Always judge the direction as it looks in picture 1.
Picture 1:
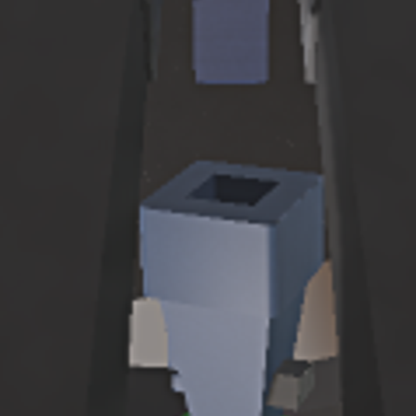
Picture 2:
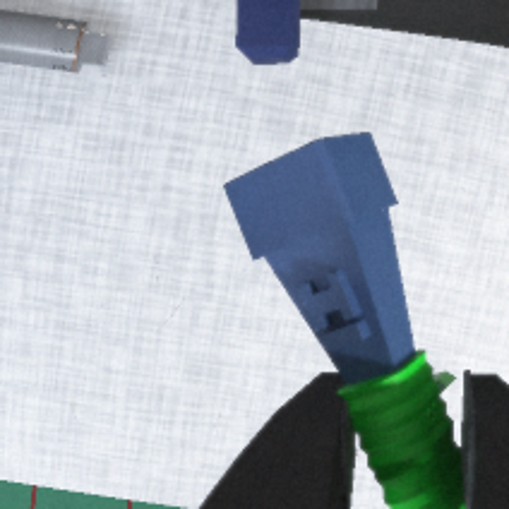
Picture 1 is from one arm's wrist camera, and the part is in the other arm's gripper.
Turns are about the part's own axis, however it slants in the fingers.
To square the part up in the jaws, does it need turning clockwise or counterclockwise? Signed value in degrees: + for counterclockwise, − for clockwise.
23
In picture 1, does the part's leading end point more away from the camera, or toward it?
Toward
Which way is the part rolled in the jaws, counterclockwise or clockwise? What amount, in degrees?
23° clockwise
